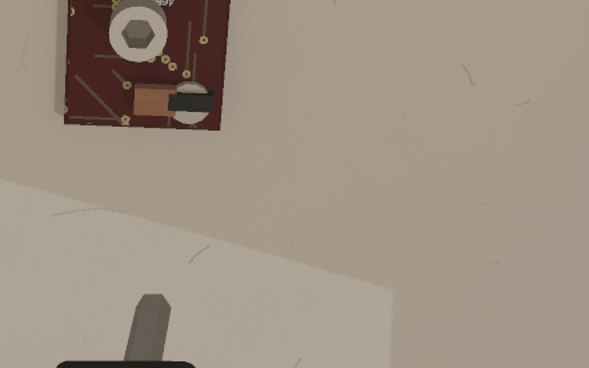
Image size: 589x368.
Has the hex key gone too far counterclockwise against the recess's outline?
Yes
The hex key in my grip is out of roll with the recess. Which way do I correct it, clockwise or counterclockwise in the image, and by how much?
Clockwise, by 4.8°.
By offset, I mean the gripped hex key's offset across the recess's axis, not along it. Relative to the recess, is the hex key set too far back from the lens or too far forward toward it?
Too far back from the lens, 26.4 mm.
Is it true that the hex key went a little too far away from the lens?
Yes
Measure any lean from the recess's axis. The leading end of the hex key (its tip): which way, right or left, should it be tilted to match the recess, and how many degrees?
Left, 6.5°
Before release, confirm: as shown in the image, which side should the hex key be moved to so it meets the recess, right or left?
Left
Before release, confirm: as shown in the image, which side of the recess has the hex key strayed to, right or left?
Right
